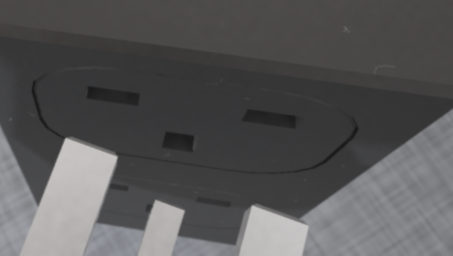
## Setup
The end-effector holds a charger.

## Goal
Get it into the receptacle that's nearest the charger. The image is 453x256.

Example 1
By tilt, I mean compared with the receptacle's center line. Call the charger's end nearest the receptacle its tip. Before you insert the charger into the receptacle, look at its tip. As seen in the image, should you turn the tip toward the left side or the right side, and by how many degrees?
The left side, 11 degrees
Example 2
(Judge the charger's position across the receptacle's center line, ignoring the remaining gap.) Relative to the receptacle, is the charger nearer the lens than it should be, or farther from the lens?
Nearer
